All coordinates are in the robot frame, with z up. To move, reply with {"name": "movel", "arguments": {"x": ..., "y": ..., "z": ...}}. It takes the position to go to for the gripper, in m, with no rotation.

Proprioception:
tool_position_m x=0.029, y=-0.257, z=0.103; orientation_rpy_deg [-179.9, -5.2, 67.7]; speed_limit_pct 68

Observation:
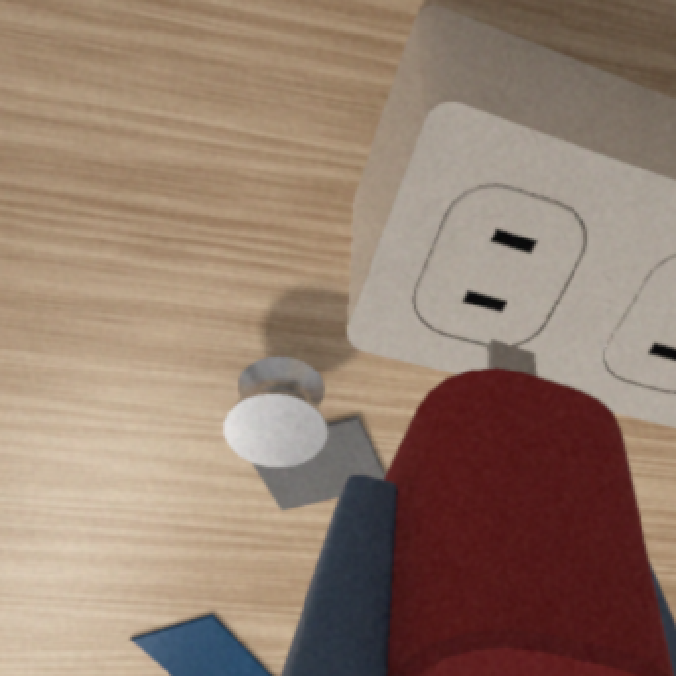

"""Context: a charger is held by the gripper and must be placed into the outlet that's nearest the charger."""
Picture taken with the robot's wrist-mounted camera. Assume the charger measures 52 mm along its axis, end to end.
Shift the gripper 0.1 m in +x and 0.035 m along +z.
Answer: {"name": "movel", "arguments": {"x": 0.129, "y": -0.257, "z": 0.138}}

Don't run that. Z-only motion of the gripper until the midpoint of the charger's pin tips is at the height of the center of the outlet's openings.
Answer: {"name": "movel", "arguments": {"x": 0.029, "y": -0.257, "z": 0.072}}

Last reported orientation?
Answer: [-179.9, -5.2, 67.7]
